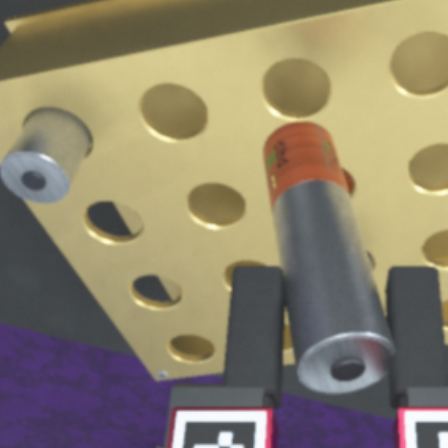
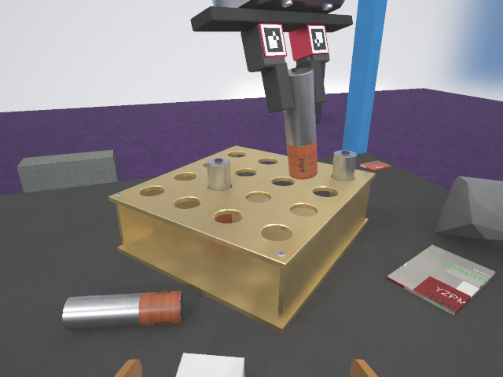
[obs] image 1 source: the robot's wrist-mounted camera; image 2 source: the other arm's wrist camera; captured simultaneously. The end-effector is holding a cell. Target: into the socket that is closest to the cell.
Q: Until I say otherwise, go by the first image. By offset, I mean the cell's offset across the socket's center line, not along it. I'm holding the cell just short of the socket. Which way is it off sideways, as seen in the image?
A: Right.

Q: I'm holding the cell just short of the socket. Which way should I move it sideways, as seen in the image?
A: Left.

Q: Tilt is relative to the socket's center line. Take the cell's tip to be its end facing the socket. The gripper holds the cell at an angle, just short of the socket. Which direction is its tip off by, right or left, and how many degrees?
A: Left, 10 degrees

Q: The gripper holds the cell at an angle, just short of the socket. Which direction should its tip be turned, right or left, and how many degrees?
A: Right, 10 degrees

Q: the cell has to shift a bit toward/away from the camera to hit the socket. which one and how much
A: toward, 1 mm
